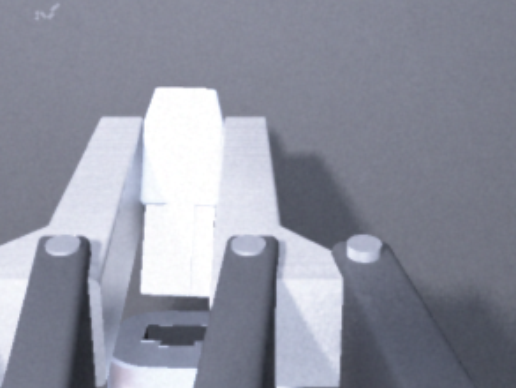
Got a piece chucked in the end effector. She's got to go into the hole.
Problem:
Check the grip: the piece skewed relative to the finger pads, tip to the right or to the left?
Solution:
left
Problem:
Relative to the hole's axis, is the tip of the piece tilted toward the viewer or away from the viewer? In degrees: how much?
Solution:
toward, 21 degrees
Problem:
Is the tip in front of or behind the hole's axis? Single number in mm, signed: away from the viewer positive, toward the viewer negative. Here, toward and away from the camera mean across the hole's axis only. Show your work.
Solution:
Tip at (176, 295), hole at (180, 332)
Gap along the axis ≈ 8.1 mm
Pushed straight in, it lands at (176, 340)
Its miss has a component of 7.8 px toward the viewer
Scale that way ≈ 2.18 px/mm
Offset = 7.8 / 2.18 = 3.6 mm
So: -3.6
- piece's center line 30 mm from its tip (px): (185, 122)
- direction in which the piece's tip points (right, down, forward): [-0.04, 0.98, -0.22]
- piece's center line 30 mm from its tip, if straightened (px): (177, 121)
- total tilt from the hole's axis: 21 degrees
